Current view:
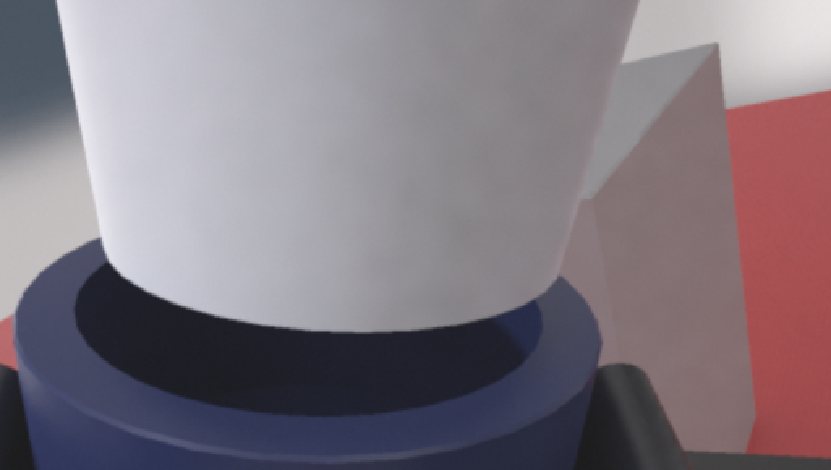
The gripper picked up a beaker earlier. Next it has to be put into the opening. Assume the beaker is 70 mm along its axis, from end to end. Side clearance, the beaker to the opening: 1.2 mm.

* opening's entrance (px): (310, 293)
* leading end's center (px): (332, 235)
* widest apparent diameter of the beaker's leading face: 455 px
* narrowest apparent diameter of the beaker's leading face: 154 px
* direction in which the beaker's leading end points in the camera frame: [-0.04, 0.87, 0.49]
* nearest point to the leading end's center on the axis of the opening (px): (312, 239)

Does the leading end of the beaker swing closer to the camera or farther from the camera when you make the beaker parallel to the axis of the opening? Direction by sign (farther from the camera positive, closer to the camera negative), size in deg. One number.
1.0

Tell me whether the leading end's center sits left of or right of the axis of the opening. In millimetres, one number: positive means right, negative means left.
2.4

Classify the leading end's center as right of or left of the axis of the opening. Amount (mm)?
right, 2.4 mm

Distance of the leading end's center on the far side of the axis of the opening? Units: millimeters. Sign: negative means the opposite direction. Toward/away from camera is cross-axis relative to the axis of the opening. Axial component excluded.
1.7

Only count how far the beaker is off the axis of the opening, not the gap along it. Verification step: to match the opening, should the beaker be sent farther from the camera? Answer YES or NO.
NO
